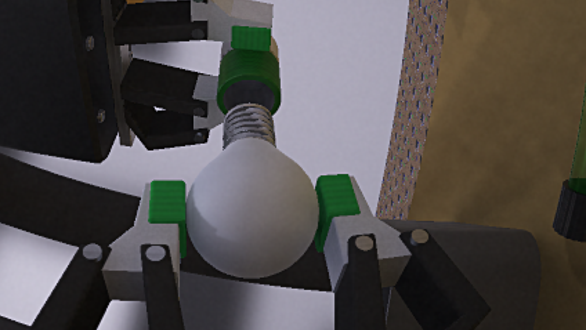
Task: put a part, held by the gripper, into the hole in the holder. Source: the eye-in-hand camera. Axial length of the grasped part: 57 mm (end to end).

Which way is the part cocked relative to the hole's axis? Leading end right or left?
Left
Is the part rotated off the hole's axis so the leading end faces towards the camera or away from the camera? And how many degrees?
0 degrees
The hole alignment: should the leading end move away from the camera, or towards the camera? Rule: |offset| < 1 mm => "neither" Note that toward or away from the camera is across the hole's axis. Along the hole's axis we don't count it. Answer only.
neither
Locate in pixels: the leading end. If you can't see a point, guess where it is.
[248, 121]
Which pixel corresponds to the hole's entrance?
[248, 100]
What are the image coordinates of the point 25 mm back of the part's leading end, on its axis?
[250, 176]
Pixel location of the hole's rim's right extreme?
[274, 100]
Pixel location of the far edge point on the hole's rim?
[248, 119]
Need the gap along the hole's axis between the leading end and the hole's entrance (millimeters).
11.7
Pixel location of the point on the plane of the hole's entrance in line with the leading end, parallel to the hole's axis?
[248, 99]
